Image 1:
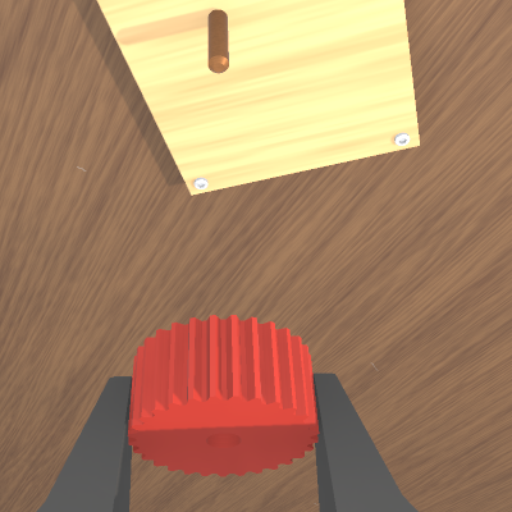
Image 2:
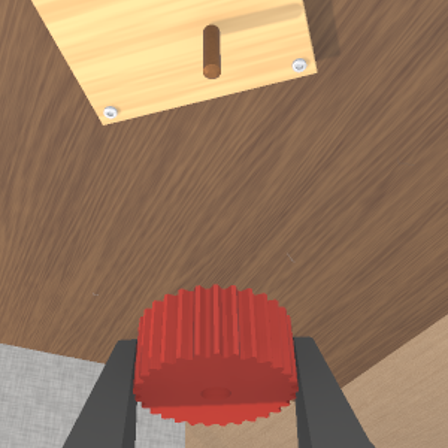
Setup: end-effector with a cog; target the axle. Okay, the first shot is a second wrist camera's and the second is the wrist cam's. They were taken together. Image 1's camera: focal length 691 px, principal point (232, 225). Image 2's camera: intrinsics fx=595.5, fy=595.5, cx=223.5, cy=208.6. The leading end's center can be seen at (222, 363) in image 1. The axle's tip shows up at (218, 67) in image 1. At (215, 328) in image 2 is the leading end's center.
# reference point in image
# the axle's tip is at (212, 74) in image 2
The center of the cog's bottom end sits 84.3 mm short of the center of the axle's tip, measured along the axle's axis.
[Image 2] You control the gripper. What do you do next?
It's lined up and straight, so slide it straight on.
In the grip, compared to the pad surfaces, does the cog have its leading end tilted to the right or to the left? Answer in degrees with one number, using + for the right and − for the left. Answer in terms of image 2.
0
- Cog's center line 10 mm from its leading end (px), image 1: (223, 418)
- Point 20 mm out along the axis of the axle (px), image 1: (219, 119)
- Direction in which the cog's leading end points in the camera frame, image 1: [-0.02, -0.76, 0.65]
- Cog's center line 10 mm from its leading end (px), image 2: (215, 374)
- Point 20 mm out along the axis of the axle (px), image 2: (212, 118)
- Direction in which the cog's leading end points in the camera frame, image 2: [-0.02, -0.74, 0.67]
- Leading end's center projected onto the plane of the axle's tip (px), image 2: (211, 74)
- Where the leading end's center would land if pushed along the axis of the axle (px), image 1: (218, 67)
